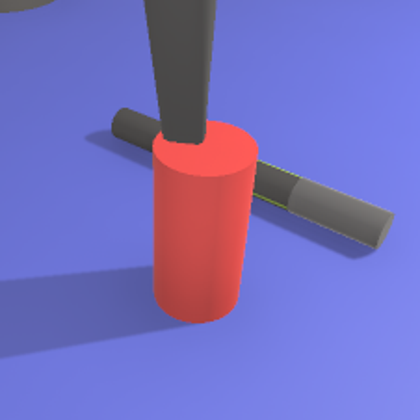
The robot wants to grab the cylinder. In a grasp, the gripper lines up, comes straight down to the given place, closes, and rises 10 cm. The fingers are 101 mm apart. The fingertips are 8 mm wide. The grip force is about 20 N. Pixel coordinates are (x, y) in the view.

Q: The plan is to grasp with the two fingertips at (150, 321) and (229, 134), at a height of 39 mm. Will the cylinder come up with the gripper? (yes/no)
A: yes
